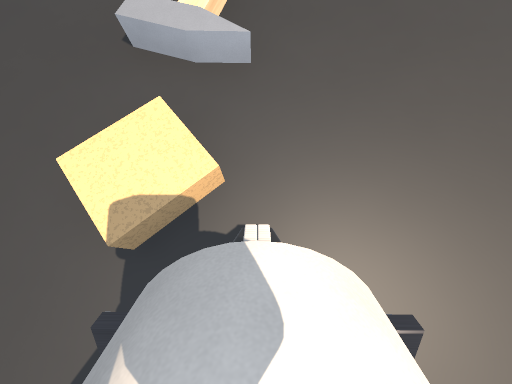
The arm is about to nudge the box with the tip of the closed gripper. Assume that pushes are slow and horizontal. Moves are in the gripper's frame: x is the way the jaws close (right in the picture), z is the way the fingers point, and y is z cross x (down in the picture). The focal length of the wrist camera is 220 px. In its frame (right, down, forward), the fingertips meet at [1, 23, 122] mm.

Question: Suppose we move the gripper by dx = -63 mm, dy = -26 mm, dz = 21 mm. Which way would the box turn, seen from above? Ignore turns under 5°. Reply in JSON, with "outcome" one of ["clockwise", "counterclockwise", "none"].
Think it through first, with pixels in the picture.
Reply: The push goes from [257, 233] to [153, 176].
In the picture, it goes mostly left.
The center of mass is at [146, 170].
The push's line passes through the center of mass.
Pushing left, through the center of mass, slides it with almost no turn.
Answer: {"outcome": "none"}
